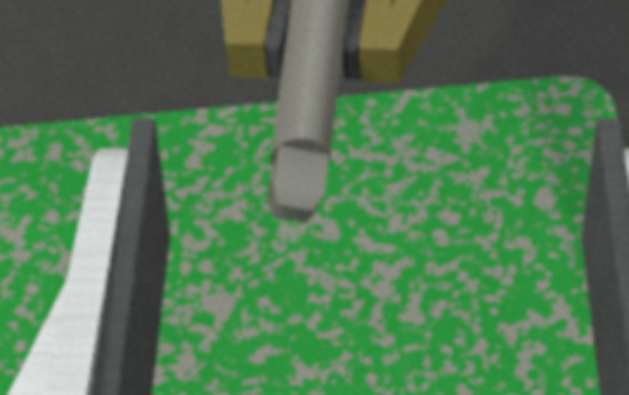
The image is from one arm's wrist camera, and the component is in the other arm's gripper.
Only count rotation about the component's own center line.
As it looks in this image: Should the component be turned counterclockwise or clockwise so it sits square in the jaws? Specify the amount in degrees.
Counterclockwise, 17 degrees
